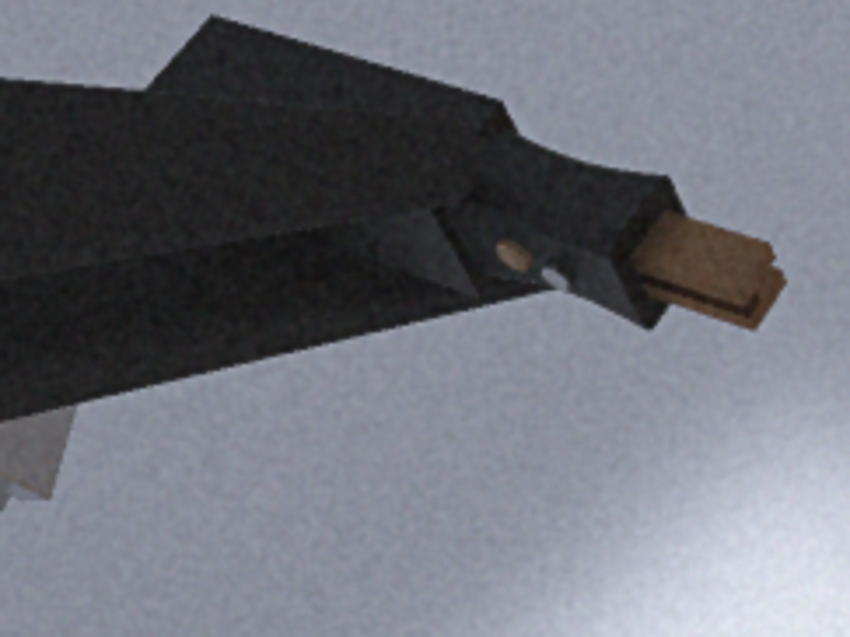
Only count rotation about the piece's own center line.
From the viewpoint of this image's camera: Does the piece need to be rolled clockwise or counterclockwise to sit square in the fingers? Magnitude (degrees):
Counterclockwise, 15.4°
